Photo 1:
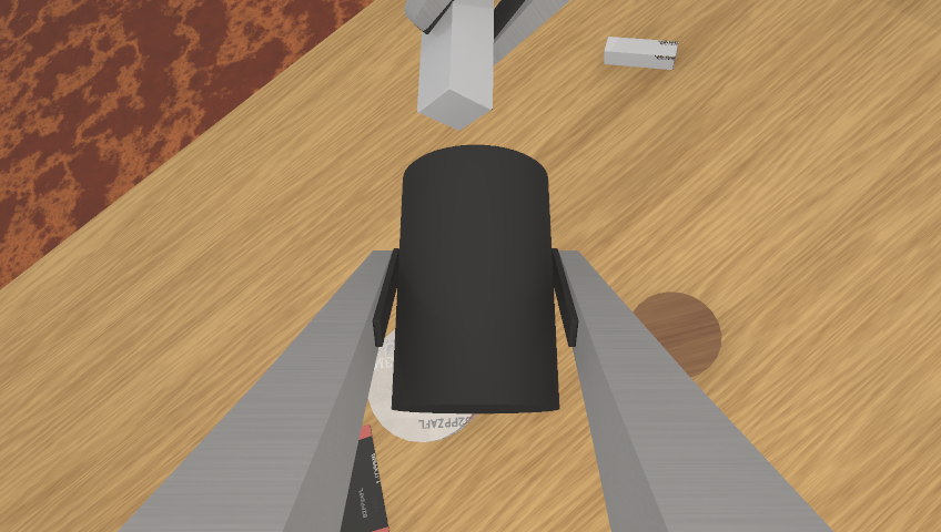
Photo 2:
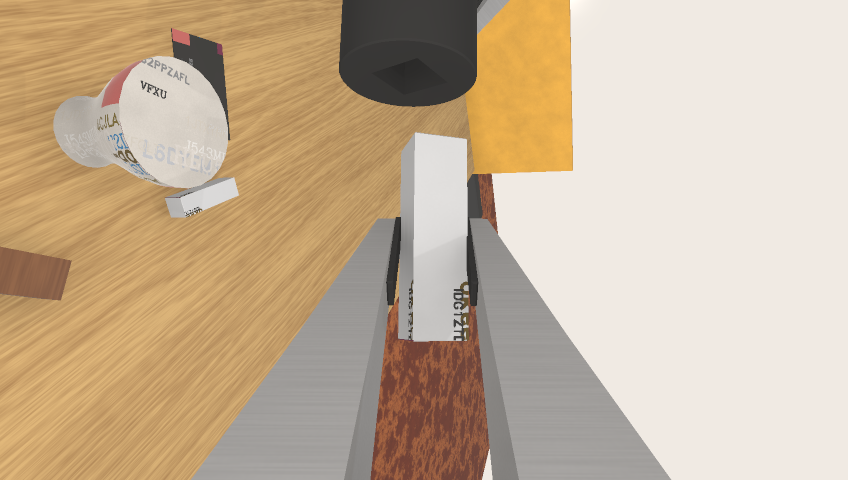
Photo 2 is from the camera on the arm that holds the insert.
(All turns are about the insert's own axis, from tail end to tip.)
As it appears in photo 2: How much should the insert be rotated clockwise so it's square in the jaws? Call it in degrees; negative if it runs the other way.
-17.9
